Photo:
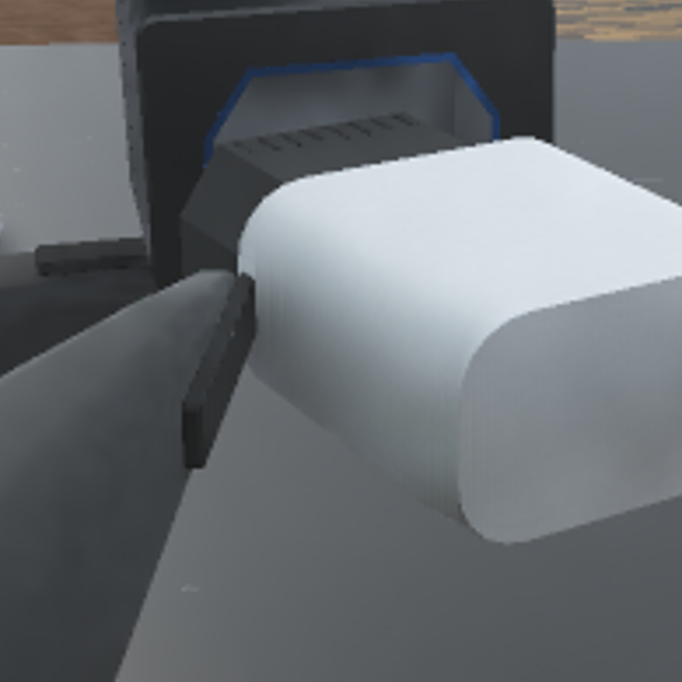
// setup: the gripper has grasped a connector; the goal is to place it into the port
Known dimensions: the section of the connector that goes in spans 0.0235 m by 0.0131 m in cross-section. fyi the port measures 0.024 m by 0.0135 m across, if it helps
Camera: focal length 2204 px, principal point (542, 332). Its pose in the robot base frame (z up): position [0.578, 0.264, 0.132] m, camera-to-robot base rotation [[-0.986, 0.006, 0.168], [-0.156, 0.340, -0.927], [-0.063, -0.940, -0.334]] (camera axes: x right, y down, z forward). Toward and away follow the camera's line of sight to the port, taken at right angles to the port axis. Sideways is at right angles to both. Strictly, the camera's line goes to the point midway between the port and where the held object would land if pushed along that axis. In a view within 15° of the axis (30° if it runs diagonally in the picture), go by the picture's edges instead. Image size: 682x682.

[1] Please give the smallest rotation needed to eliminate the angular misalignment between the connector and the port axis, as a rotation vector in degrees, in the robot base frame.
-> [-1, -3, -19]

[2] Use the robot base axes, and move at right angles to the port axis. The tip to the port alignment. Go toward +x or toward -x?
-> -x

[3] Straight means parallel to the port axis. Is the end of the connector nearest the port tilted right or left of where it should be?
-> left

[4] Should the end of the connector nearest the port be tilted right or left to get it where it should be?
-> right

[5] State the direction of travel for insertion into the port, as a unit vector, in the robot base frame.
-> [0.39, -0.91, 0.12]

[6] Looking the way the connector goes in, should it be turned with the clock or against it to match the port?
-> Against it

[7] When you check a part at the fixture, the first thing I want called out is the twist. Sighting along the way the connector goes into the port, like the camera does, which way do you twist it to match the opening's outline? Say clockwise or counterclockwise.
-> counterclockwise
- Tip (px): (314, 204)
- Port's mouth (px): (354, 144)
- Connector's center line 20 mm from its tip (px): (443, 282)
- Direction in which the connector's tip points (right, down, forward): [-0.55, -0.33, 0.77]
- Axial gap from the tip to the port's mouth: 12 mm
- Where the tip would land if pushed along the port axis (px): (291, 153)
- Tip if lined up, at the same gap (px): (380, 195)
